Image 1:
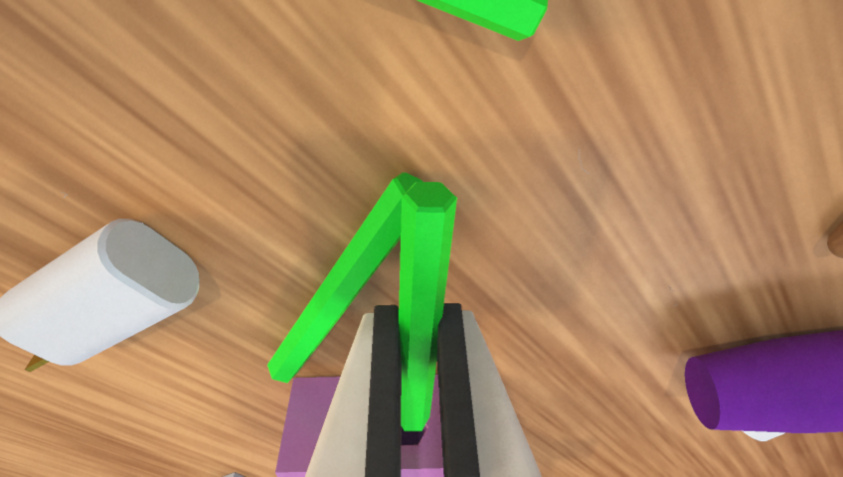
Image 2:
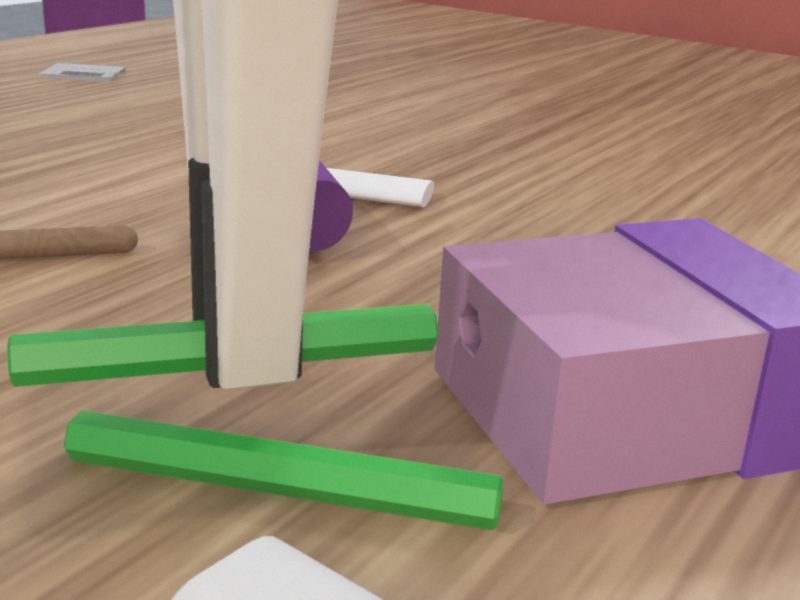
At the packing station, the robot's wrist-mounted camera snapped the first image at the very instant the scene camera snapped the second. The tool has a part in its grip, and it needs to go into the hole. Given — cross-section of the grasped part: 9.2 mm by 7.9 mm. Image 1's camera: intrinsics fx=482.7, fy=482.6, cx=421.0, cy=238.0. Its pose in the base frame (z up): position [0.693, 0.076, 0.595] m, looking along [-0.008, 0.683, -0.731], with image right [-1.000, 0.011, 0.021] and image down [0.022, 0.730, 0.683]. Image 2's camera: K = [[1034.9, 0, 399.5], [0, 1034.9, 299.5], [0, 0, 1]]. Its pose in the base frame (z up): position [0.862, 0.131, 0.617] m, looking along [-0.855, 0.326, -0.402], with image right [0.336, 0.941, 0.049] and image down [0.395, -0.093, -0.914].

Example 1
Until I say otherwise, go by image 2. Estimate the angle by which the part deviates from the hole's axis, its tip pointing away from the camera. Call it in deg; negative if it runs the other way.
-3

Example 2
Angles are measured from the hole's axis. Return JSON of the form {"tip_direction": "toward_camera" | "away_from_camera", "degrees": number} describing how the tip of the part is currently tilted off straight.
{"tip_direction": "toward_camera", "degrees": 3}

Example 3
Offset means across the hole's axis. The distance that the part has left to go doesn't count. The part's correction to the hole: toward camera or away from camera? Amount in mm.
Toward camera, 1.0 mm.

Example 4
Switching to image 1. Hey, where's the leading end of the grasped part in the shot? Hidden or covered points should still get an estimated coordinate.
(412, 417)

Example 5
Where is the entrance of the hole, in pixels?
(408, 428)

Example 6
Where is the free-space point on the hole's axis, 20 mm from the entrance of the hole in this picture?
(406, 392)

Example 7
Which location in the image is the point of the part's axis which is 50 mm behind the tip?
(421, 300)

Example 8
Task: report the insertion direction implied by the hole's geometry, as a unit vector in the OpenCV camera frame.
[0.01, 0.73, 0.68]

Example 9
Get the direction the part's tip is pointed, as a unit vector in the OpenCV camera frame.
[-0.05, 0.73, 0.68]

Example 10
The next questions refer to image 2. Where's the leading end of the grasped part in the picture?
(432, 327)

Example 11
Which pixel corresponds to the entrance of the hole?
(469, 328)

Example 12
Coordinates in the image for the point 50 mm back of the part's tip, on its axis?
(168, 348)

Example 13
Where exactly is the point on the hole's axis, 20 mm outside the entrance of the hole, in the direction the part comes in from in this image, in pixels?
(372, 339)

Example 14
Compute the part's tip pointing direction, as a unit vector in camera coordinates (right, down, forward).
[0.96, -0.07, 0.27]

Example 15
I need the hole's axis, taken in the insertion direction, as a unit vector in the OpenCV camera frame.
[0.94, -0.09, 0.33]

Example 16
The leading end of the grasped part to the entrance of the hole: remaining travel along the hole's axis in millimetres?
7.2 mm

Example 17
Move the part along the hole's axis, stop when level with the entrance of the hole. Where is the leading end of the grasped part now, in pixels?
(467, 323)

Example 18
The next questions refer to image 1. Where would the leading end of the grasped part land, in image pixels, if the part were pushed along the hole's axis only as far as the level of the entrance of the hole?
(413, 430)
